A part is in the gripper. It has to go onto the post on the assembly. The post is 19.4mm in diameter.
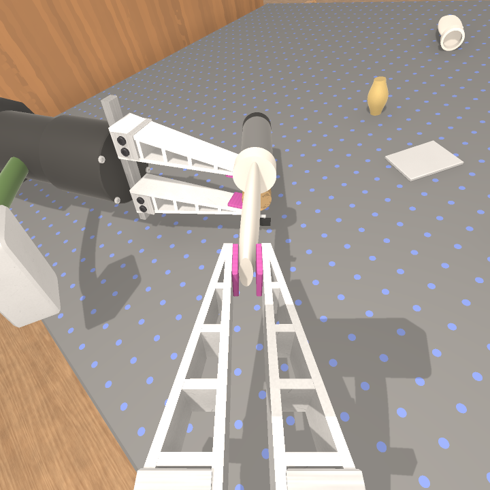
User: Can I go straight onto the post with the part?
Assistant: No. Tilt the part's rear end 2 degrees right, pivoting on its leading end. Shift the part 0.9 mm right and 26.2 mm away from the camera. Then guide it straight on.
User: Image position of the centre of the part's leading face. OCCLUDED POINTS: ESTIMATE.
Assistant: [255, 166]
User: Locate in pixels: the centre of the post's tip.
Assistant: [256, 199]
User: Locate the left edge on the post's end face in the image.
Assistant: [241, 199]
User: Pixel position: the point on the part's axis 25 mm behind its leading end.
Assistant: [253, 191]
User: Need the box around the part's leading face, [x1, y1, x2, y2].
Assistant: [234, 146, 276, 184]
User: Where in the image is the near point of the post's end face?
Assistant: [256, 187]
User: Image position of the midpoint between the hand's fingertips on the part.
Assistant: [247, 255]
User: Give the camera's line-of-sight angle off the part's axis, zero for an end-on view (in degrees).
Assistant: 31 degrees
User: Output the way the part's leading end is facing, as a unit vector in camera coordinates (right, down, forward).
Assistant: [0.07, -0.72, 0.69]
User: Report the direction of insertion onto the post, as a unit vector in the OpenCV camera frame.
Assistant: [0.03, -0.73, 0.69]
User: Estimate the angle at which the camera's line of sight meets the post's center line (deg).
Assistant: 37 degrees
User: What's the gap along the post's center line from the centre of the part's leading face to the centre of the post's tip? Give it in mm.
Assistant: 2.6 mm
